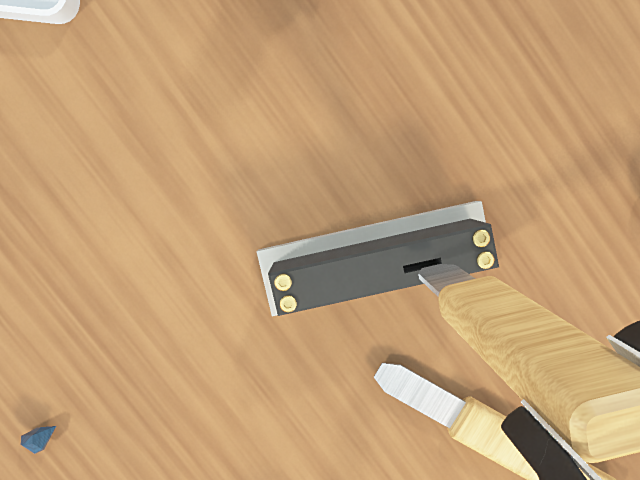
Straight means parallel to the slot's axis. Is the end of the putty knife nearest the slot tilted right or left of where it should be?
left
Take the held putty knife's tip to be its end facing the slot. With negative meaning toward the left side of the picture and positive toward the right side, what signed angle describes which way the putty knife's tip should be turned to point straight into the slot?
+4.5°
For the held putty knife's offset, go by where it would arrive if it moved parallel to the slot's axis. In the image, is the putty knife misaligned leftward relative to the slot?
No
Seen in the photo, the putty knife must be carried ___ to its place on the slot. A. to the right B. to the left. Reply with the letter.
B
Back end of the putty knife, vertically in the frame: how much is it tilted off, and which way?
3.8°, down
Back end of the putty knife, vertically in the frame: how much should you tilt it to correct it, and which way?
3.8°, up
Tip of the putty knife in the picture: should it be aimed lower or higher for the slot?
lower
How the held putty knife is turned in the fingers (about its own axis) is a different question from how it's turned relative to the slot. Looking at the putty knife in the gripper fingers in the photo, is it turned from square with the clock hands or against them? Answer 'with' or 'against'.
with
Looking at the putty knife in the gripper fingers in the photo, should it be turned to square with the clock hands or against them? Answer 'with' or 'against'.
against
